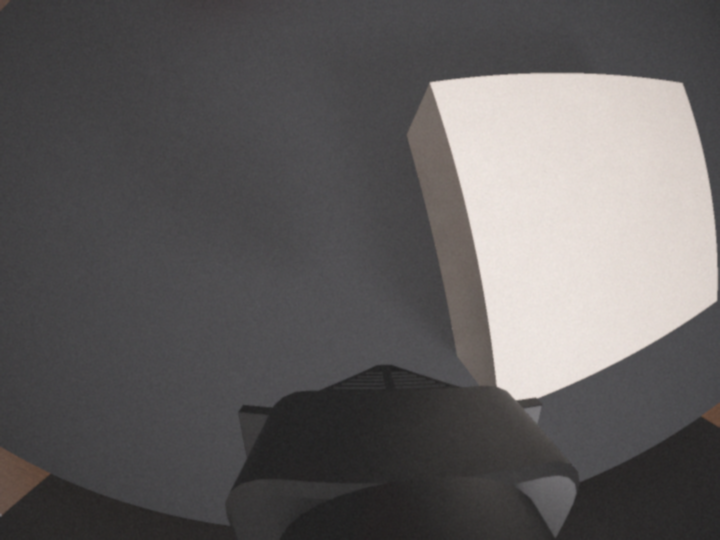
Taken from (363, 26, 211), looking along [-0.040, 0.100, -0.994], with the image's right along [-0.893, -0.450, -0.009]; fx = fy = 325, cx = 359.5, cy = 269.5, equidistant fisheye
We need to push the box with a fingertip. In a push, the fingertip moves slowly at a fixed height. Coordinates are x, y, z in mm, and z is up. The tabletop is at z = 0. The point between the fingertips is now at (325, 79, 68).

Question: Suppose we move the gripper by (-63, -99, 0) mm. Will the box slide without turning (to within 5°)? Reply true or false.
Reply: true
